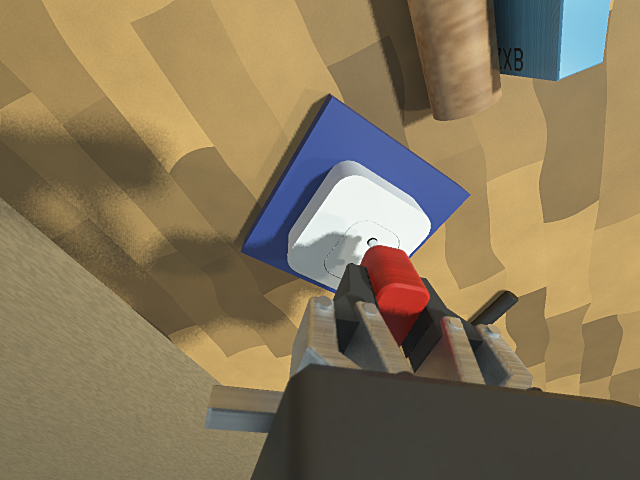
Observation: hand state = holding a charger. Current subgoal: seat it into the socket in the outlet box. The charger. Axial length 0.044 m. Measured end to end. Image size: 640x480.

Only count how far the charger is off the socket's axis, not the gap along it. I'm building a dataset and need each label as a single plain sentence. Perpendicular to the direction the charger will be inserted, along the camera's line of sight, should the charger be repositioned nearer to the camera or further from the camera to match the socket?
It should be repositioned further from the camera.

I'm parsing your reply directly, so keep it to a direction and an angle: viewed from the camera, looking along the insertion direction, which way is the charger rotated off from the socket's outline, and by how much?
counterclockwise 17°

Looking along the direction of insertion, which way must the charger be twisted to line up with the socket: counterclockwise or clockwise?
clockwise

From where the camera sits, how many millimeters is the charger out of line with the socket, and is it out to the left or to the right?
1.6 mm, to the right

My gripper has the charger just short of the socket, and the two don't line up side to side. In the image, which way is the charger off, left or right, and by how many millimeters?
Right, 1.6 mm

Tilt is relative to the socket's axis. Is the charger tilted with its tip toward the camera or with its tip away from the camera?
It's tilted 2° with its tip away from the camera.

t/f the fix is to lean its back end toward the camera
false
